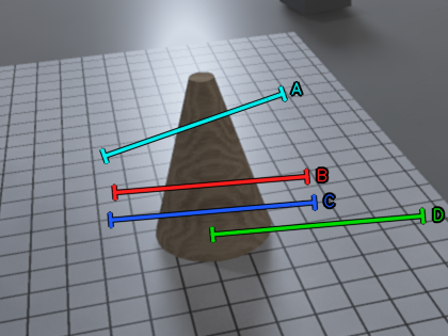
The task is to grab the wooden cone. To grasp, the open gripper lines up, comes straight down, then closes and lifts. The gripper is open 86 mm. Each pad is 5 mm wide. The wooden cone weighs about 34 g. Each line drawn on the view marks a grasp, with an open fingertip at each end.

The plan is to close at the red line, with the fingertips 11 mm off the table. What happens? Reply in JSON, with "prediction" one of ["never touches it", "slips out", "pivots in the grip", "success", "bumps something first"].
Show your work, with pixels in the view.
Open fingertips: [114, 192] and [307, 176]
Way in: clear.
The fingers overlap it by 22 mm from their tips.
They meet a corner or a slope.
That's too steep for friction to hold.
Answer: {"prediction": "slips out"}
